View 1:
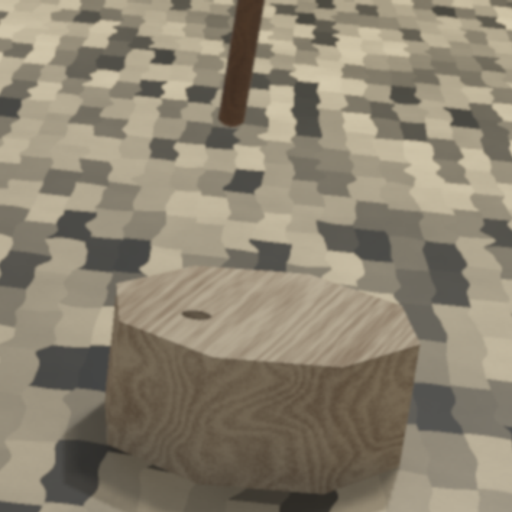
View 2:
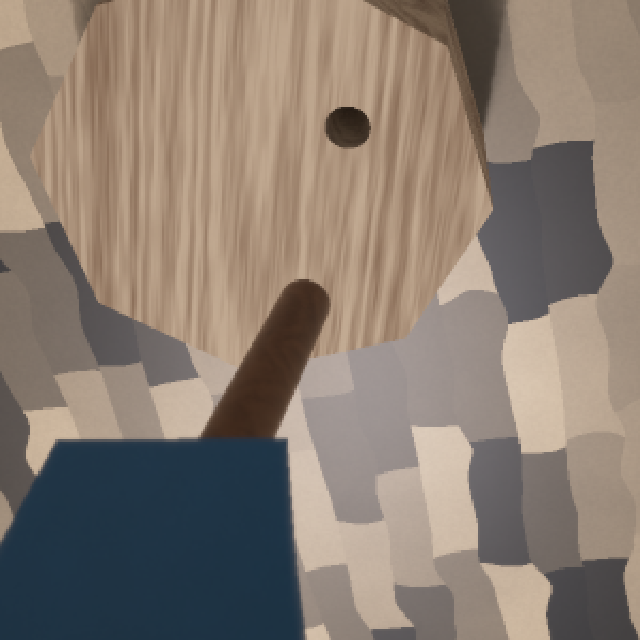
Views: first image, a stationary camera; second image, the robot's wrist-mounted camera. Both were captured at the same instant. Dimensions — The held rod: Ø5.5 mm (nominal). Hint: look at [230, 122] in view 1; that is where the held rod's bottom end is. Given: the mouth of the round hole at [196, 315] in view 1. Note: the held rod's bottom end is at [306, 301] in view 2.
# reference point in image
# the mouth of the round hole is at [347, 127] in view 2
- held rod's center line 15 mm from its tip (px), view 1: [242, 54]
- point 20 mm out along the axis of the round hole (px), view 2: [337, 191]
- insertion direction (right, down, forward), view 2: [0.06, -0.43, 0.90]
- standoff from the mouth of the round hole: 41 mm
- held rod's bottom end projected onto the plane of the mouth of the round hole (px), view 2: [335, 144]
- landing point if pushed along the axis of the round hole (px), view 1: [207, 313]

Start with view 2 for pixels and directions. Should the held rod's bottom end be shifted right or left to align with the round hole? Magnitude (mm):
right, 1 mm

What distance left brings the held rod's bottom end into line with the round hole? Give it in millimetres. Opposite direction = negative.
-1

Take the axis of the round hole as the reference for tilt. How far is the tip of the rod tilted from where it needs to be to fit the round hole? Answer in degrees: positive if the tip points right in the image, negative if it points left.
+6°

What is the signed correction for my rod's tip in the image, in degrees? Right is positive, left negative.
-6°

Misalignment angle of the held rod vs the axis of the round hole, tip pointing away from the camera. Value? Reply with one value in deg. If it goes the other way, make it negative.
10

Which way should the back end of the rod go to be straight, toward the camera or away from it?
Away from the camera, by 10°.

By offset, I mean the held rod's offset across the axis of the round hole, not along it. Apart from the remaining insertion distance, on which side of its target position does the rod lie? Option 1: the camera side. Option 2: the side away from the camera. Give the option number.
2

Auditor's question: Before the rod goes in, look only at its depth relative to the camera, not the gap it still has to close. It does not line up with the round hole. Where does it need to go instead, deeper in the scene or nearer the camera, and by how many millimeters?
Nearer the camera, 3 mm

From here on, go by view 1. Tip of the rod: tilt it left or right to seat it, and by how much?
Right by 2°

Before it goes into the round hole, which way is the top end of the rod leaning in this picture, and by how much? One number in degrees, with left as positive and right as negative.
-2°
